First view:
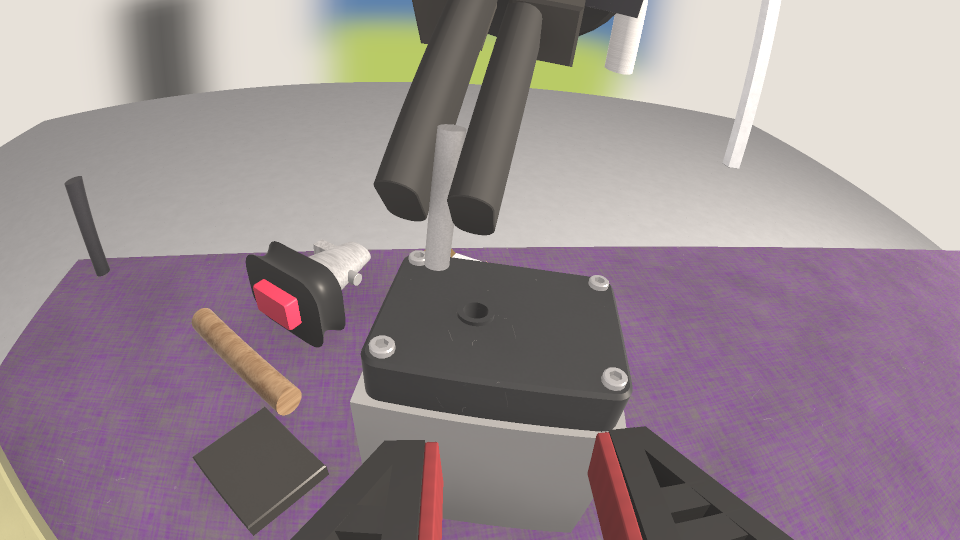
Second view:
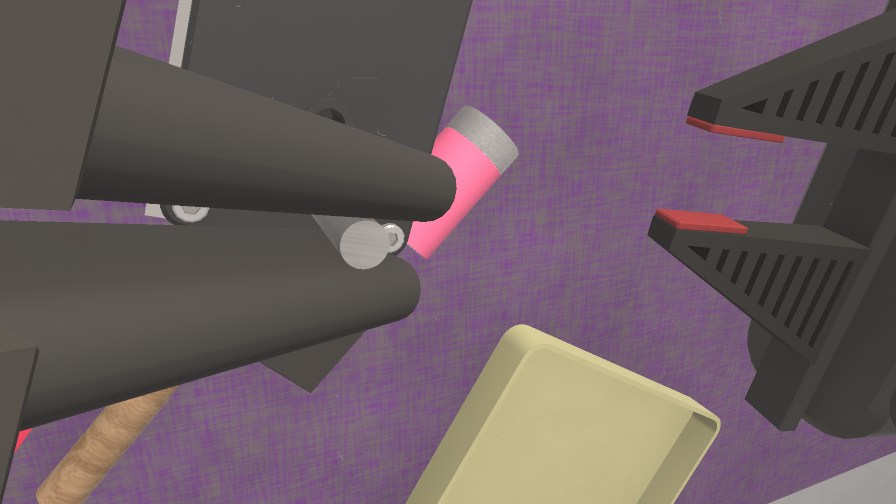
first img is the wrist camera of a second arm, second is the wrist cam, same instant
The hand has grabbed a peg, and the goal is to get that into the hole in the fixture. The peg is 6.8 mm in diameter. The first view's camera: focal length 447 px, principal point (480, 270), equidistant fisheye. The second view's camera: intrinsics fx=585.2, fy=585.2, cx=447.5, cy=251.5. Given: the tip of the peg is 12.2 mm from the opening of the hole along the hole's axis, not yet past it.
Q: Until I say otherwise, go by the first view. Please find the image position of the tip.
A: (436, 264)
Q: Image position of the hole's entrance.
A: (475, 310)
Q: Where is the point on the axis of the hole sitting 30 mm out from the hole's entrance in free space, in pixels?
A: (486, 213)
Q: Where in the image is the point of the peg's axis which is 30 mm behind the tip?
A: (448, 157)
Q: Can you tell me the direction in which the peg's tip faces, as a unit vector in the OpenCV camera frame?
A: [-0.14, 0.84, 0.52]
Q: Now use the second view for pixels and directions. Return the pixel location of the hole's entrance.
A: (328, 125)
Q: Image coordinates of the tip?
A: (318, 193)
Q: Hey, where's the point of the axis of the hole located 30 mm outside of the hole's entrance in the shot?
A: (369, 150)
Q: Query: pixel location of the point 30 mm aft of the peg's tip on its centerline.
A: (353, 231)
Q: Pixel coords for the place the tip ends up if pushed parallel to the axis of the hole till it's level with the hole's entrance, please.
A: (306, 179)
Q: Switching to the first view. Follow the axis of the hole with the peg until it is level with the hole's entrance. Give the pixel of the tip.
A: (435, 299)
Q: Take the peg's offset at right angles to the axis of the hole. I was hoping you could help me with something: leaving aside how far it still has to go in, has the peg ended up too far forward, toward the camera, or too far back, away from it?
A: back
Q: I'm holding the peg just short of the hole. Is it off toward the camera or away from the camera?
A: It's off away from the camera.
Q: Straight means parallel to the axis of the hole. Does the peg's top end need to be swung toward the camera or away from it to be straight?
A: The top end needs to be swung toward the camera.
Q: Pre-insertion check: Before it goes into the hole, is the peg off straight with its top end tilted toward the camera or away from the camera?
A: Its top end is tilted 2° away from the camera.
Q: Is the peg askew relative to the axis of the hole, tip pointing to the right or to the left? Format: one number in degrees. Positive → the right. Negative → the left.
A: -3
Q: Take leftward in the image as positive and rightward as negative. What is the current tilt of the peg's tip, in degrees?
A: 3°
